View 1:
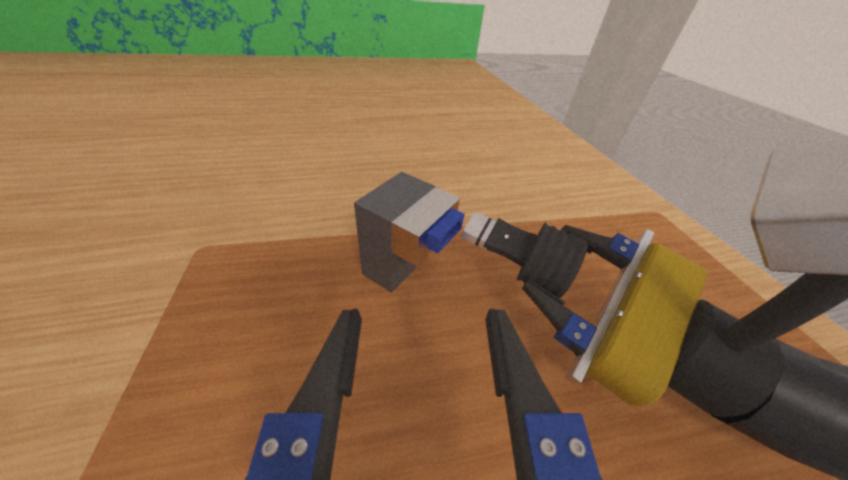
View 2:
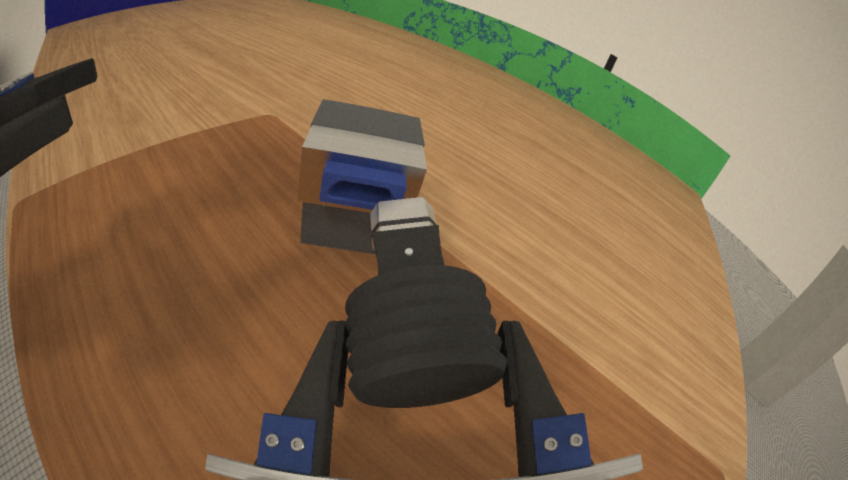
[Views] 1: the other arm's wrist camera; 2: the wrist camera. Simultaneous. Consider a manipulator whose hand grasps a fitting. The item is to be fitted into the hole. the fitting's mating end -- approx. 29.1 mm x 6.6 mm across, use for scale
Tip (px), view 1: (468, 222)
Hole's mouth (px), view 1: (451, 233)
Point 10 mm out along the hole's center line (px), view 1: (462, 238)
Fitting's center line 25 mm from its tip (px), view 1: (496, 235)
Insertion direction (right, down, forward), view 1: [-0.82, -0.43, 0.38]
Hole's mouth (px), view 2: (362, 193)
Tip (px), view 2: (401, 204)
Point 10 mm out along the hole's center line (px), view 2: (360, 206)
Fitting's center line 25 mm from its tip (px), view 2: (407, 245)
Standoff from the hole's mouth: 5.5 mm
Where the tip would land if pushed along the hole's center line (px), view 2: (400, 197)
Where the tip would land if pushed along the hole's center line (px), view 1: (462, 220)

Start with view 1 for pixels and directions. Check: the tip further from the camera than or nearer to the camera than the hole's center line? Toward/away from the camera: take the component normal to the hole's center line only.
Further

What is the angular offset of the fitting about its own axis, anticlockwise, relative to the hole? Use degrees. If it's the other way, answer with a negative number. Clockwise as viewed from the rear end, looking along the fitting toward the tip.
+17

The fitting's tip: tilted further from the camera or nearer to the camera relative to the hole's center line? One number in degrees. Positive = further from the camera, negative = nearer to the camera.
-7

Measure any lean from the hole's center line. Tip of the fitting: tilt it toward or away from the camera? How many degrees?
Away, 7°

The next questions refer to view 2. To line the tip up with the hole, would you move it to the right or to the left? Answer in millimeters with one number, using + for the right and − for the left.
-18.2

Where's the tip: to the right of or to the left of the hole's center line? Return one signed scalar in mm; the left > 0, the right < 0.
-18.2
